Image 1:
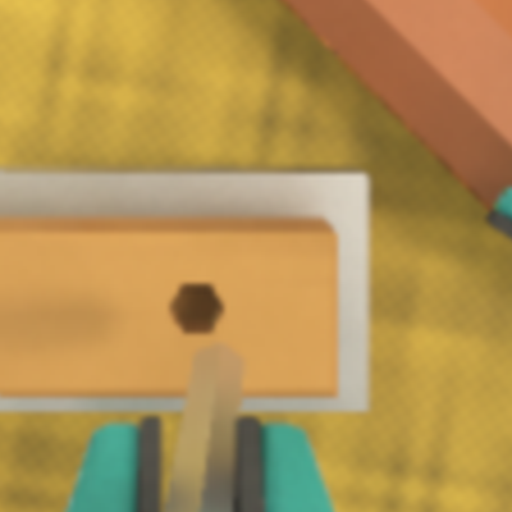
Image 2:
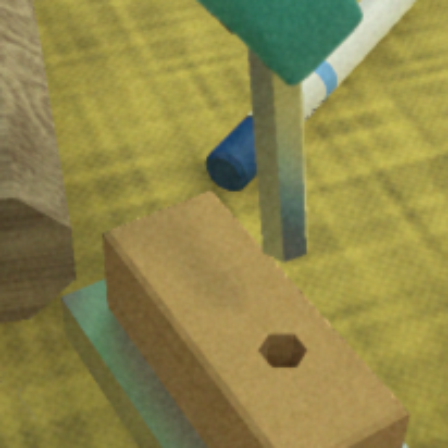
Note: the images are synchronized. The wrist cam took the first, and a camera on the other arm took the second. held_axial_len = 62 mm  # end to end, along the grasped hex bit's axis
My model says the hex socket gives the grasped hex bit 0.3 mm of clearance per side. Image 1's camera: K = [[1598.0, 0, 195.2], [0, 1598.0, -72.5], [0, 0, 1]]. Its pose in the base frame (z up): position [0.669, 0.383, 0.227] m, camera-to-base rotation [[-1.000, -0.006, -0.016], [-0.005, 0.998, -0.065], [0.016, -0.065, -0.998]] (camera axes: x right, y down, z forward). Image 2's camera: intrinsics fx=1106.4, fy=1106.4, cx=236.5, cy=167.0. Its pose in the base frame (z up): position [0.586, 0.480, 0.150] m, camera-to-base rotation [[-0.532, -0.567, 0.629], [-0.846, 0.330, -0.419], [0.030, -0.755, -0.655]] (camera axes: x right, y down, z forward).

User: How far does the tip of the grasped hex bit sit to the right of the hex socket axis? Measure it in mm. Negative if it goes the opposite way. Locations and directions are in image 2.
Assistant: -0.8
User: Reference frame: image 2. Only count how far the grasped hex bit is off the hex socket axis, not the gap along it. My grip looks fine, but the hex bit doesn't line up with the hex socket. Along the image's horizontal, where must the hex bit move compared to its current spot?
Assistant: To the right of it.
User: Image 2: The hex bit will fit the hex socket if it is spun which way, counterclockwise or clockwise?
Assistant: clockwise
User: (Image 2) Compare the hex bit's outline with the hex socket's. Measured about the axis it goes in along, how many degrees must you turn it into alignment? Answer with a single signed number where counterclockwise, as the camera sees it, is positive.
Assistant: -21 degrees
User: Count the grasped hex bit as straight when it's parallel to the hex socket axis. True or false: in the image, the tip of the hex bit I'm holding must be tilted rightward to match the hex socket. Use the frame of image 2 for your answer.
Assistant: False
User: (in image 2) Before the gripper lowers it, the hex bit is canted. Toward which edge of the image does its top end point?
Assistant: Left
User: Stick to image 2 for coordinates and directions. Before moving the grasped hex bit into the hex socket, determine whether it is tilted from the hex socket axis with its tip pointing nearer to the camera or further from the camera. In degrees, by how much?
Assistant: 0°
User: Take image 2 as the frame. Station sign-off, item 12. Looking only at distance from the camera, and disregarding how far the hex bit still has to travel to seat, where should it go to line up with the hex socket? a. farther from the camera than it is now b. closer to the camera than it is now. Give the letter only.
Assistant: a
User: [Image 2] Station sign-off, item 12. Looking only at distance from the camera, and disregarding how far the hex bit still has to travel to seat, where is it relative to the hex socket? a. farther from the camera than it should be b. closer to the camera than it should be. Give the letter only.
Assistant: b
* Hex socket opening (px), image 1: (196, 308)
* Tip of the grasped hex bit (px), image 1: (217, 369)
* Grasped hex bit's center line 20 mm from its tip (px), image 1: (209, 428)
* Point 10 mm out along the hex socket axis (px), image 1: (197, 323)
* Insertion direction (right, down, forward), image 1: [-0.02, 0.06, 1.00]
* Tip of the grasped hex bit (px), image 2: (285, 247)
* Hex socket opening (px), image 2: (282, 350)
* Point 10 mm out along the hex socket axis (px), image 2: (287, 302)
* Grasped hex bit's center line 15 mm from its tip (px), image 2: (280, 155)
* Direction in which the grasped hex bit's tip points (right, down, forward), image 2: [0.07, 0.76, 0.64]
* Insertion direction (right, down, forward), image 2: [-0.03, 0.75, 0.66]
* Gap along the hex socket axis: 23.6 mm
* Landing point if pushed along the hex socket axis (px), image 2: (275, 366)
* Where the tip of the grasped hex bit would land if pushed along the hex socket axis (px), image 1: (211, 328)
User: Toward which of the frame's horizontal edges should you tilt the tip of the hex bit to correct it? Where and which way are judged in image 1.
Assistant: Toward the bottom edge
